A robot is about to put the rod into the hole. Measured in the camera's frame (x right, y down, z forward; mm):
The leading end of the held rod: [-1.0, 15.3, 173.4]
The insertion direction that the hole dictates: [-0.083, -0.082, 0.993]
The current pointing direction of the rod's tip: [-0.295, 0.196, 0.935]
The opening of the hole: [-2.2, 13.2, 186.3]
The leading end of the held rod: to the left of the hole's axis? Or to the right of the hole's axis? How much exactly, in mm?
0 mm
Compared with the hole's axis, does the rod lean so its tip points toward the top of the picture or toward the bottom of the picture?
down
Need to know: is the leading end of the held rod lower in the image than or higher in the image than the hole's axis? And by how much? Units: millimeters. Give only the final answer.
1 mm lower
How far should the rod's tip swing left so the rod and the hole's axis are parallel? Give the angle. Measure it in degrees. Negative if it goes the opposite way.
-13
